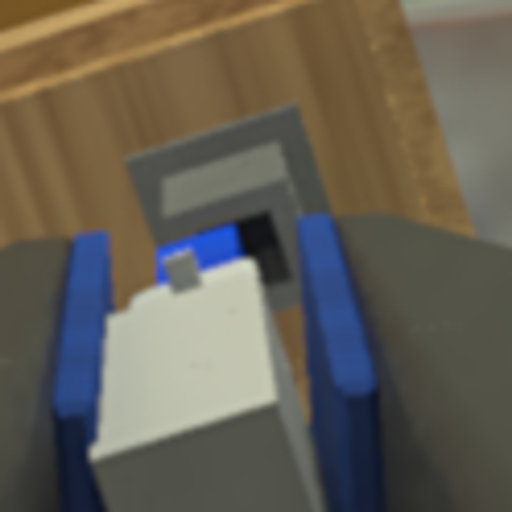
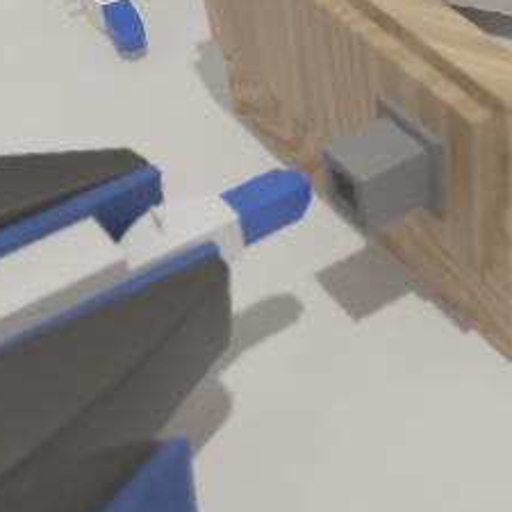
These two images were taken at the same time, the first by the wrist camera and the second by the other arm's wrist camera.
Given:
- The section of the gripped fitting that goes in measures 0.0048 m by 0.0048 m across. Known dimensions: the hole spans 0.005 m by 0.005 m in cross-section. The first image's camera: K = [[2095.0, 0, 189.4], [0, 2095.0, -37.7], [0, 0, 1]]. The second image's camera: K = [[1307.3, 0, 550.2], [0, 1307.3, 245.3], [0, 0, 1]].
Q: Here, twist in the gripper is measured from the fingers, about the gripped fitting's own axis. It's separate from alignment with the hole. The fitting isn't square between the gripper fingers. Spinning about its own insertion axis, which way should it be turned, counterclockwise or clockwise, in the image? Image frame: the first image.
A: clockwise
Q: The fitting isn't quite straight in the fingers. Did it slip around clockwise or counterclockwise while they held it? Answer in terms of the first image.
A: It slipped around counterclockwise, 14 degrees.
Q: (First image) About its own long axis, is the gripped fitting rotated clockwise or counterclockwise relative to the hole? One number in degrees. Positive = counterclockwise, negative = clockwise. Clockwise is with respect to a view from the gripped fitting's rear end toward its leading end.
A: 0
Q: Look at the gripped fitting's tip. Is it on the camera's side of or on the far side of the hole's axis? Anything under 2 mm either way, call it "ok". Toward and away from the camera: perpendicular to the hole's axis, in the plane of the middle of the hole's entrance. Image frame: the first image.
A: ok
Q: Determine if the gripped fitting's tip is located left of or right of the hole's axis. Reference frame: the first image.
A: Left
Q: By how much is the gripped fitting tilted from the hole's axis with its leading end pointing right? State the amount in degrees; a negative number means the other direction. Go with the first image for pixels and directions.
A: 0
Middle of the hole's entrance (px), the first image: [244, 257]
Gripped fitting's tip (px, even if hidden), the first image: [206, 261]
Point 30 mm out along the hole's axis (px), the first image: [269, 438]
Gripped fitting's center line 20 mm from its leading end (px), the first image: [215, 377]
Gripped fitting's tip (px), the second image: [305, 185]
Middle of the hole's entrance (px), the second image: [344, 191]
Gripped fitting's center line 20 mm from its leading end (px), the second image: [151, 261]
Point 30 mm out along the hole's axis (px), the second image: [112, 308]
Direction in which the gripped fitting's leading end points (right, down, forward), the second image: [0.76, -0.44, 0.48]
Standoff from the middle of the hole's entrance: 3.9 mm
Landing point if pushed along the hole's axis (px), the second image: [333, 171]
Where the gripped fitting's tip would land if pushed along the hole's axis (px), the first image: [205, 243]
